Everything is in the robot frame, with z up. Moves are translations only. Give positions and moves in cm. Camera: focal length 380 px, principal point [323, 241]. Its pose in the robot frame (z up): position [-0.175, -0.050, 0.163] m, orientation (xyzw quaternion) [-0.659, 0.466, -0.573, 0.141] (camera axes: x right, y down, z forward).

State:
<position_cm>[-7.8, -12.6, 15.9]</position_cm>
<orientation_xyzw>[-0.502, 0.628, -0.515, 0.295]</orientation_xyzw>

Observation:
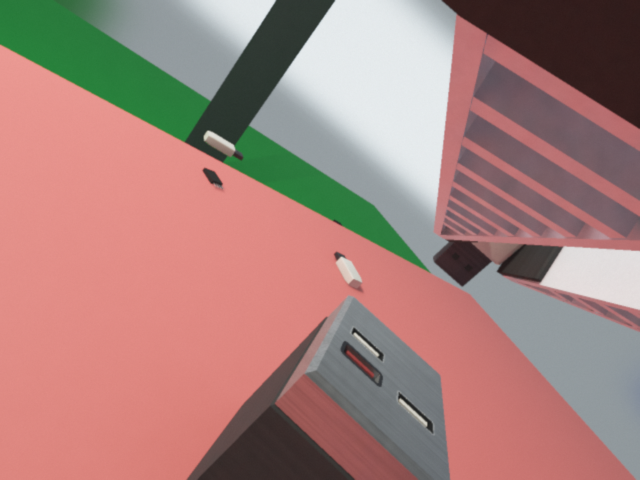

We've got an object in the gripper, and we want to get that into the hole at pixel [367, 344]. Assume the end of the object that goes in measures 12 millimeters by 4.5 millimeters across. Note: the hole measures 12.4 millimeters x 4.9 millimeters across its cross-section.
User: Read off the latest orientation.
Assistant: [-0.502, 0.628, -0.515, 0.295]
